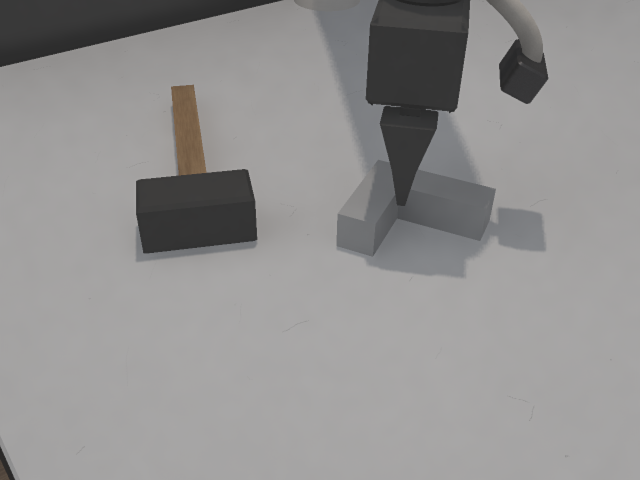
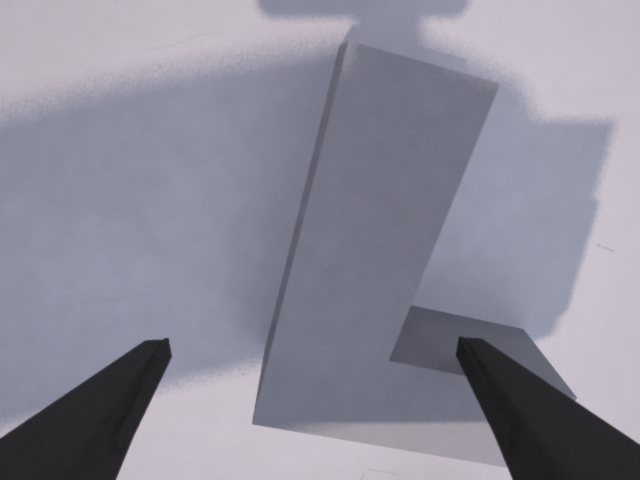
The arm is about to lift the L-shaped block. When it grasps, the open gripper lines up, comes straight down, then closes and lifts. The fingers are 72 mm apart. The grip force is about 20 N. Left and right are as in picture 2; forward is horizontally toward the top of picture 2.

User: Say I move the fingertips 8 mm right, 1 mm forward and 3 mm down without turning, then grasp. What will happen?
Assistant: It's held firmly, and lifts cleanly.

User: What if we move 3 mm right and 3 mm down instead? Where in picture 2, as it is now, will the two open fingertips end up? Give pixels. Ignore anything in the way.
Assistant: (185, 338) and (463, 336)
